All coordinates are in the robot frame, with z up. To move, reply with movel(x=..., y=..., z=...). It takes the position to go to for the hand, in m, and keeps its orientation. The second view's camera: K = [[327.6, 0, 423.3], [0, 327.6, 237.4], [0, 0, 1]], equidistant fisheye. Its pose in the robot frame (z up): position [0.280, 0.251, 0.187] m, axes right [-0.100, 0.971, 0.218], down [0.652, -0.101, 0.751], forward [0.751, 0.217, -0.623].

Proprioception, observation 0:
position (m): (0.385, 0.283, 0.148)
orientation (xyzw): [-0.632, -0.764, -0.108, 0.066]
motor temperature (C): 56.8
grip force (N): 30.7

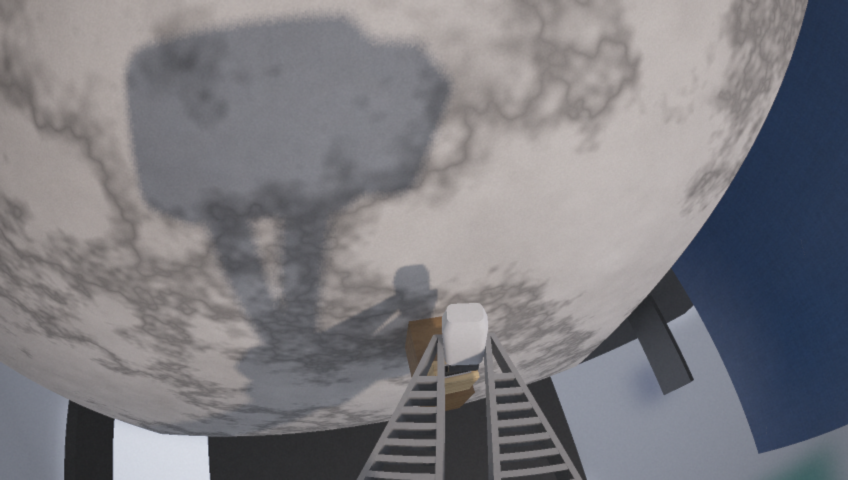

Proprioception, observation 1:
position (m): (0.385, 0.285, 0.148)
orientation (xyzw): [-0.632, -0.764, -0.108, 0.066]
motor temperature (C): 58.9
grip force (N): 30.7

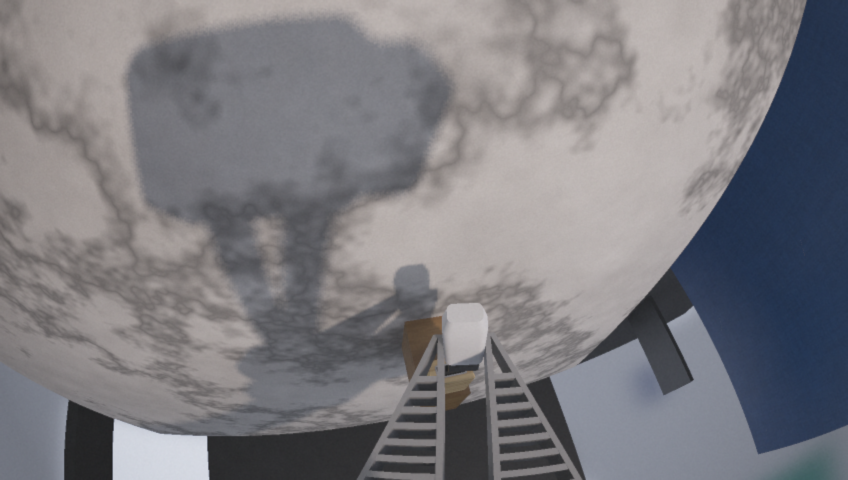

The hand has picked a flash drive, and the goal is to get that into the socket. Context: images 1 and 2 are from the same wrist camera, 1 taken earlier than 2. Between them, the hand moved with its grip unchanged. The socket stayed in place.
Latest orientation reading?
[-0.632, -0.764, -0.108, 0.066]
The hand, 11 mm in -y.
movel(x=0.385, y=0.274, z=0.148)
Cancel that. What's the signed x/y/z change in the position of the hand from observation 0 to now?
(0.000, 0.002, 0.000)
